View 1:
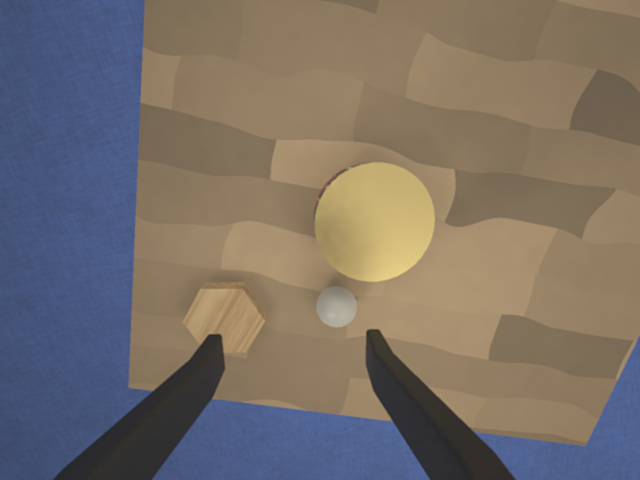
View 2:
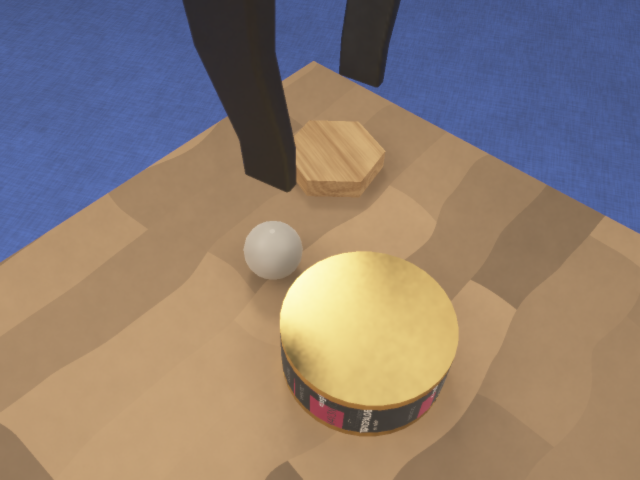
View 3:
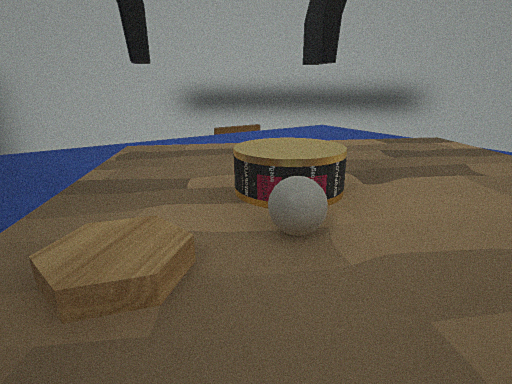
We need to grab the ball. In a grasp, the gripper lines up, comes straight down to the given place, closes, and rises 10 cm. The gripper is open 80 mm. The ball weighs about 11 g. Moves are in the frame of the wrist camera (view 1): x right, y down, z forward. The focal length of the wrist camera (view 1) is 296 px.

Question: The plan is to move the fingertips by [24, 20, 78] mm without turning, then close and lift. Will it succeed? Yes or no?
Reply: No

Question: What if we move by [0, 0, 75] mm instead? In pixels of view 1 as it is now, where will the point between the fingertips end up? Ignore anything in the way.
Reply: [302, 316]

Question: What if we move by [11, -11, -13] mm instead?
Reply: [313, 338]

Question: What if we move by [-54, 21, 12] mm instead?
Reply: [206, 378]

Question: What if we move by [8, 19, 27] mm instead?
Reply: [310, 363]
